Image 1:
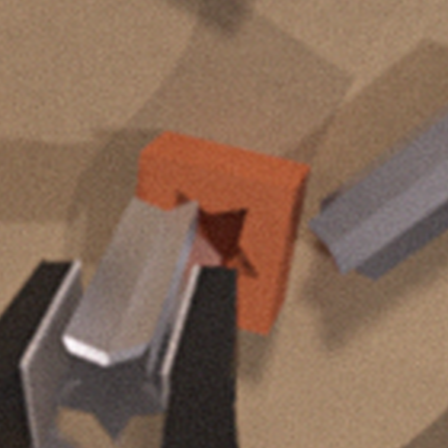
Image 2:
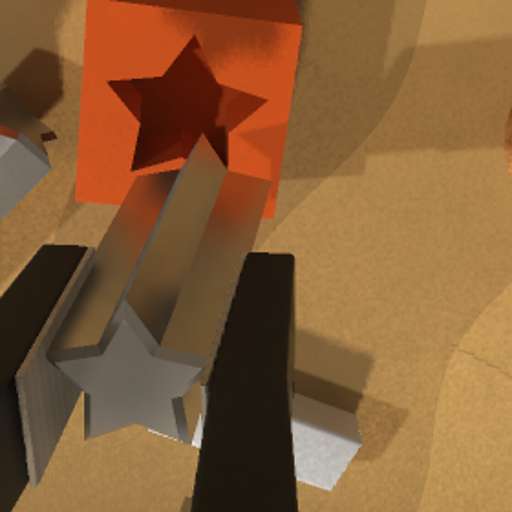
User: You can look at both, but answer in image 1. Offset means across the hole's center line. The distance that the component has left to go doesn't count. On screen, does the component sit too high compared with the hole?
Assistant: Yes

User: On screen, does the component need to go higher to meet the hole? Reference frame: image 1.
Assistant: No

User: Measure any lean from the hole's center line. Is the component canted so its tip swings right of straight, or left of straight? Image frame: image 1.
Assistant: Left

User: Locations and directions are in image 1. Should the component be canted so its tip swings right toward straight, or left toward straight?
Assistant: Right

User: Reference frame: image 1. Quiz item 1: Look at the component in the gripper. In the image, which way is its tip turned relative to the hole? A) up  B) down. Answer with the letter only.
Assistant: A

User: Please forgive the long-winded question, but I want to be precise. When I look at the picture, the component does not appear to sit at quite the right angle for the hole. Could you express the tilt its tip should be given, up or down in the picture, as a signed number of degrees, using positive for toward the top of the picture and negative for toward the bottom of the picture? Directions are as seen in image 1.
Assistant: -2°

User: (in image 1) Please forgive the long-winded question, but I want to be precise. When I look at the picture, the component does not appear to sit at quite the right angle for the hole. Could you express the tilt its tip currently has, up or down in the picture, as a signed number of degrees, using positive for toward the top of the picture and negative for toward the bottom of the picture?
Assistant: +2°

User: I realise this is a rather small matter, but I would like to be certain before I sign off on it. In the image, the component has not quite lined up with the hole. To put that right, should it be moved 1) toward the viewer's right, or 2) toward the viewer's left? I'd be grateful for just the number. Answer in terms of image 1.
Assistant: 1

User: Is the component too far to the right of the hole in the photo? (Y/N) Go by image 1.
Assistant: N

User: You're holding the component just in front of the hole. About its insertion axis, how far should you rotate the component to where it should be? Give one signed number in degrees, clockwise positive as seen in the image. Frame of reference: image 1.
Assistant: +9°

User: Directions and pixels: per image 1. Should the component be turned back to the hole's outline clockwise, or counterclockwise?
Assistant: clockwise

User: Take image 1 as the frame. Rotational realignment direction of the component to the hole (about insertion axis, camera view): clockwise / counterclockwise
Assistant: clockwise
